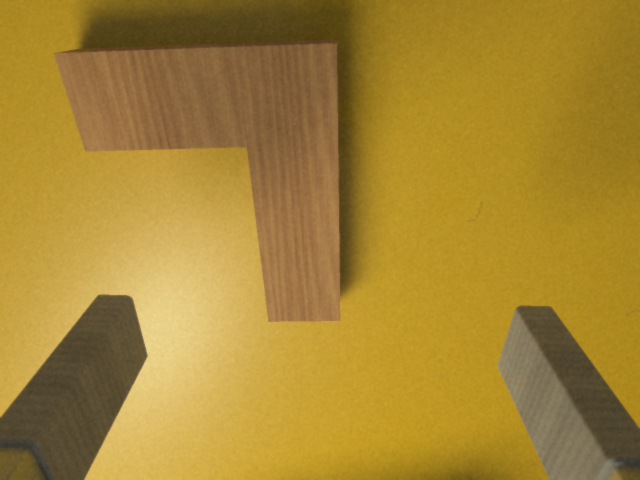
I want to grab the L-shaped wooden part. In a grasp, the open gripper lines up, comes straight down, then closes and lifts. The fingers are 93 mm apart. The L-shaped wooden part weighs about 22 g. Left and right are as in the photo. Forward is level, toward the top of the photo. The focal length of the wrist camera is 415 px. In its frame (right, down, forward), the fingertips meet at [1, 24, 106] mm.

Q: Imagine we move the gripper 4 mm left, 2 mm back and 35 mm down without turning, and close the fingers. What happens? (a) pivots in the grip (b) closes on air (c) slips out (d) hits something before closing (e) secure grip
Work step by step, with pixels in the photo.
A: Open fingertips: [172, 258] and [452, 265]
Their height above the table: 5 mm
Way in: clear.
The fingers overlap it by 6 mm from their tips.
Width at the pads: 25 mm
Once gripped, the pads press on it head-on.
Weight: about 22 g
Center of mass: [255, 167], 35 mm horizontally from the middle of where it's gripped
The pads can hold that.
Answer: e
